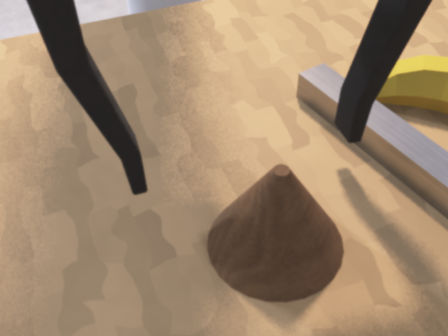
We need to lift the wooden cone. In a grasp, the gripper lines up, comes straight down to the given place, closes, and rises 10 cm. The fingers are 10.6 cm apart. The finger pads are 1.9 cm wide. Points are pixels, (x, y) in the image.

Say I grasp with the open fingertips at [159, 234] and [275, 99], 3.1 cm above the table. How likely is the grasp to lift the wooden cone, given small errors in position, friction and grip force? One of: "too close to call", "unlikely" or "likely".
unlikely
